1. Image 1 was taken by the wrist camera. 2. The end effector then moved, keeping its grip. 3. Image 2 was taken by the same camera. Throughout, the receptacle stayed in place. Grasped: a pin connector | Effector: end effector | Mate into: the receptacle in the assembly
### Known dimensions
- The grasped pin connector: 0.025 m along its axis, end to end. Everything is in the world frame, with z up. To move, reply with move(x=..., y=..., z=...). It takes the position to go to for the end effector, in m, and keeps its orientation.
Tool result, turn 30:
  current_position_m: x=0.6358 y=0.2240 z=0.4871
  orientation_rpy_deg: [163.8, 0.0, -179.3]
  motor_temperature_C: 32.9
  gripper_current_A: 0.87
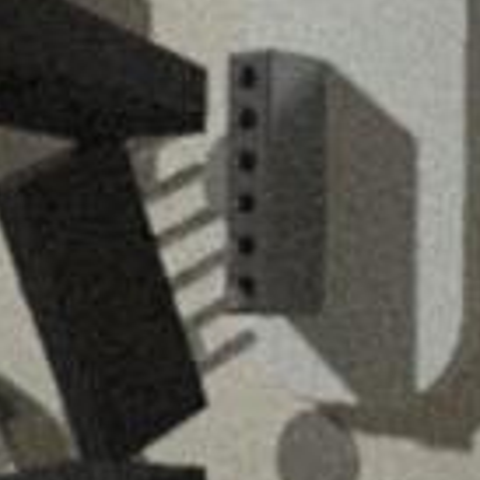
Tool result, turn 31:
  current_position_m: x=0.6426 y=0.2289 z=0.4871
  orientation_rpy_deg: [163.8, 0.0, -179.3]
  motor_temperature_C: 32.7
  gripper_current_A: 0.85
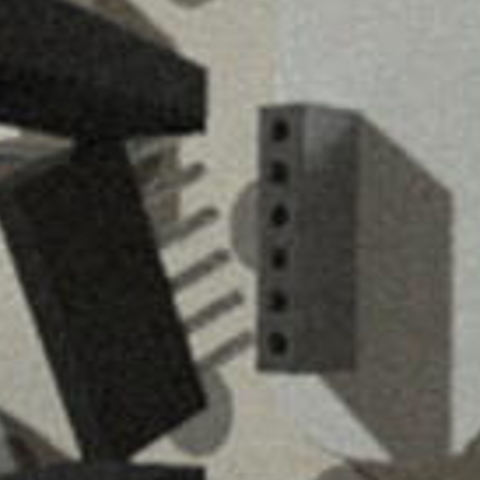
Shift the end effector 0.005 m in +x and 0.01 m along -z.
move(x=0.6476, y=0.2289, z=0.4771)
